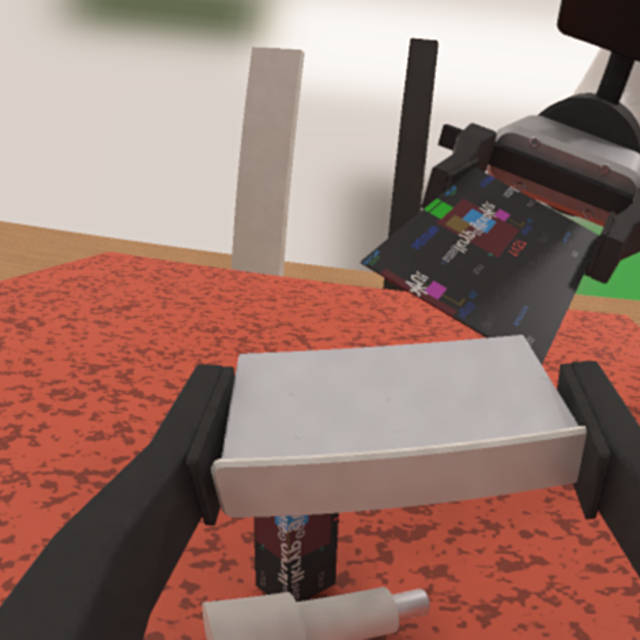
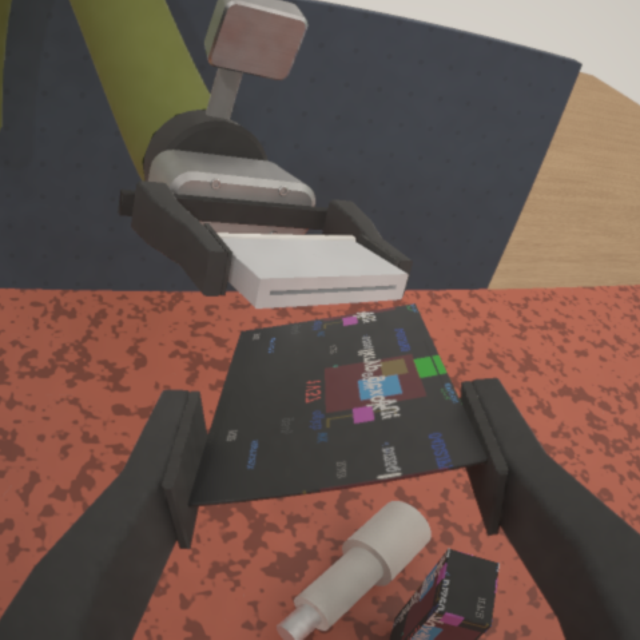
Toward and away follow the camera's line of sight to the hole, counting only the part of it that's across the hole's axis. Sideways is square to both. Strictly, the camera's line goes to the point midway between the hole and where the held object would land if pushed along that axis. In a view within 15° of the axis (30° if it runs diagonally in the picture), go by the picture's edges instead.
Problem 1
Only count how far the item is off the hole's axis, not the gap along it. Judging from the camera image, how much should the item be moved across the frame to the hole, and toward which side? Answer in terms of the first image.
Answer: 18.1 mm toward the left
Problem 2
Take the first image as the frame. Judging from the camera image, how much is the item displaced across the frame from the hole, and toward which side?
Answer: 18.1 mm toward the right
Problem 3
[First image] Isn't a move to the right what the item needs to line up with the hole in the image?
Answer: No
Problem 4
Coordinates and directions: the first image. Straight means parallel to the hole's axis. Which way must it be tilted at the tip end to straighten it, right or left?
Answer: right
